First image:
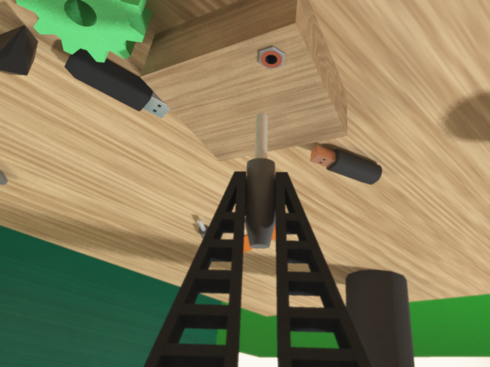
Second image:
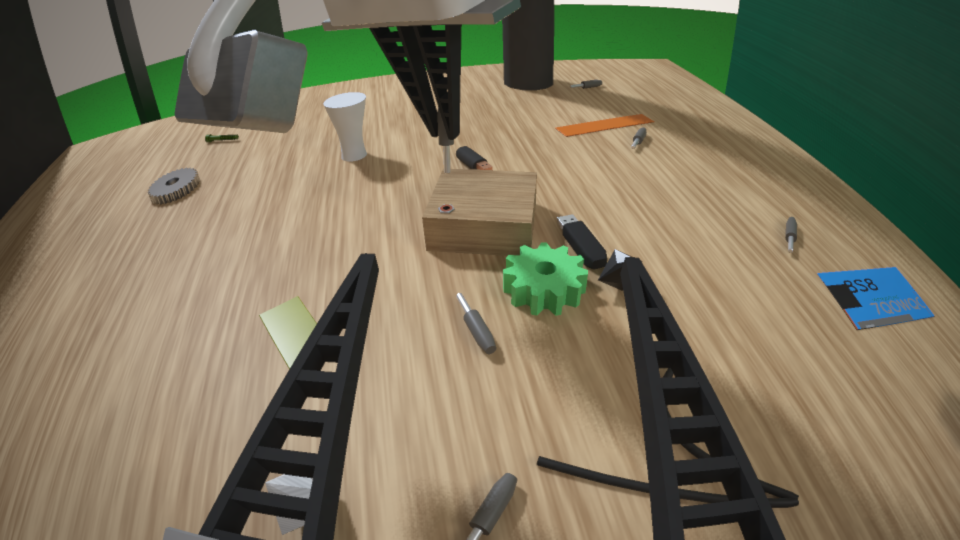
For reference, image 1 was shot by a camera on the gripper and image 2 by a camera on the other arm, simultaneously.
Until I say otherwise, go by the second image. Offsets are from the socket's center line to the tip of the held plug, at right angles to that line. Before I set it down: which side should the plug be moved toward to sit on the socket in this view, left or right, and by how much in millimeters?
Left, 2 millimeters
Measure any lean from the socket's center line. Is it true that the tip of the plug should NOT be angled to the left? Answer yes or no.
yes
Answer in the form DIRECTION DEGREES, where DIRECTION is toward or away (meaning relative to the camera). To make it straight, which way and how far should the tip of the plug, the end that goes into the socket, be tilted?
away 10
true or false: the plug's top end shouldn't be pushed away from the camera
true
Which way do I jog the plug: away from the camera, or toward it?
toward
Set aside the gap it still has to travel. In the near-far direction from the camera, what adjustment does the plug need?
Move it nearer the camera.
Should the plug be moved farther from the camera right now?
No
